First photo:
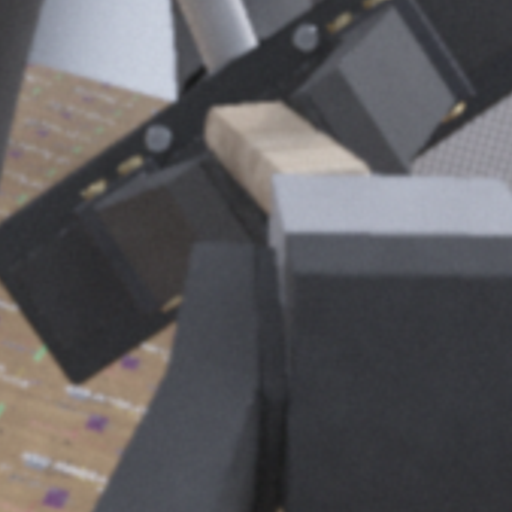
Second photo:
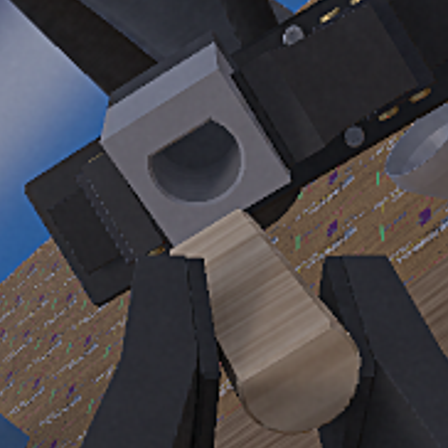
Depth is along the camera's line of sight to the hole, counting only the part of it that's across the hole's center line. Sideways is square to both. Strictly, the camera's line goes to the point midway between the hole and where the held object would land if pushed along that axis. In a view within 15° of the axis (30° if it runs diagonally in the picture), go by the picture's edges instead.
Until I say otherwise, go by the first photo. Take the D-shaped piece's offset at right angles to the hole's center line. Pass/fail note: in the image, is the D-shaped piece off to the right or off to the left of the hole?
Off to the left
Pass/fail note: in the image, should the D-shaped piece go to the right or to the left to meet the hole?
To the right
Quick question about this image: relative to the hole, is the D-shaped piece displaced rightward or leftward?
It's displaced leftward.
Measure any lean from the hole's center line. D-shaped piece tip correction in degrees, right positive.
-11
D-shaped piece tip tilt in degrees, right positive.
11
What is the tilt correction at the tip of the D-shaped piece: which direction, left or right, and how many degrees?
Left, 11°
